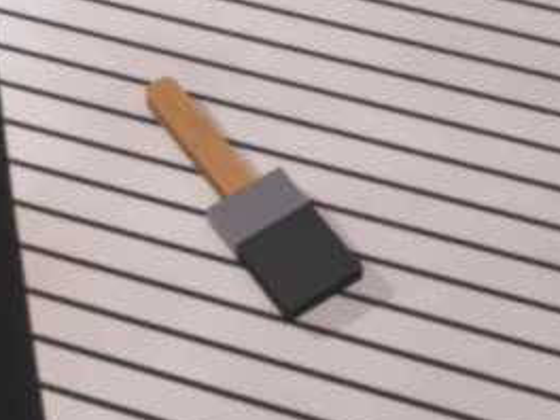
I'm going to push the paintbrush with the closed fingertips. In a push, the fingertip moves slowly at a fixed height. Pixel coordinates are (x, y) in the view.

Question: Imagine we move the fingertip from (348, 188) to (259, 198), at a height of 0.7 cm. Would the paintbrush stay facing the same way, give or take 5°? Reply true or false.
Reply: true
